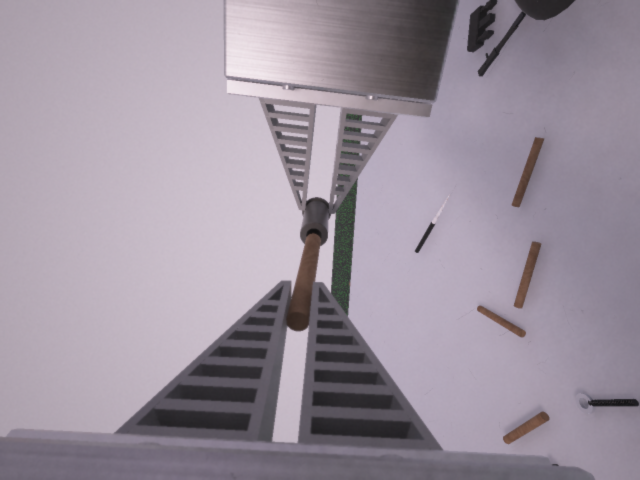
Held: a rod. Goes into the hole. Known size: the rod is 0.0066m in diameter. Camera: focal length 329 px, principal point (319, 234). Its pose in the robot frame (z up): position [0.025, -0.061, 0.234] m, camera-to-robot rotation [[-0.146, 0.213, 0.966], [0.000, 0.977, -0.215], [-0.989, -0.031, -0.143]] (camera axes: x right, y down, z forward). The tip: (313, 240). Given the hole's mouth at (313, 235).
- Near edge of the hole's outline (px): (314, 228)
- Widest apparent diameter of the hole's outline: 16 px
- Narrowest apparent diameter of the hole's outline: 14 px
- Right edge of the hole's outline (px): (321, 236)
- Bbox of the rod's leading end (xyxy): [305, 233, 320, 247]
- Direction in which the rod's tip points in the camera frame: [0.06, -0.38, 0.92]
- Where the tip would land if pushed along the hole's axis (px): (313, 235)

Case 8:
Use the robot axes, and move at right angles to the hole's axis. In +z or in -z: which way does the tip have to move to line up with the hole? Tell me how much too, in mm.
0.0 mm

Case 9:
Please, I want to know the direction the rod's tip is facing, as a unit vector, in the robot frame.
[0.80, -0.57, -0.18]

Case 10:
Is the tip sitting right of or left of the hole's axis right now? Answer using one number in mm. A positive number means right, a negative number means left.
0.0

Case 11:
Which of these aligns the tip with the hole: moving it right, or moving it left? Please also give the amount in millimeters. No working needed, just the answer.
0.0 mm

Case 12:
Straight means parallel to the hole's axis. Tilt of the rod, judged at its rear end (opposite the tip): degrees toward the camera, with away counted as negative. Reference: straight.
3°

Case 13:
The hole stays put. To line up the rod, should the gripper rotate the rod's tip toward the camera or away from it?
Rotate the tip 3° toward the camera.

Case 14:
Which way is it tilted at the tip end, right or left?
right

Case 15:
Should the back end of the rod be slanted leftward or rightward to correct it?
It should be slanted rightward.

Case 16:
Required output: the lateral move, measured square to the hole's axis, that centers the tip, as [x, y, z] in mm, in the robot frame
[-0.1, -0.2, 0.0]
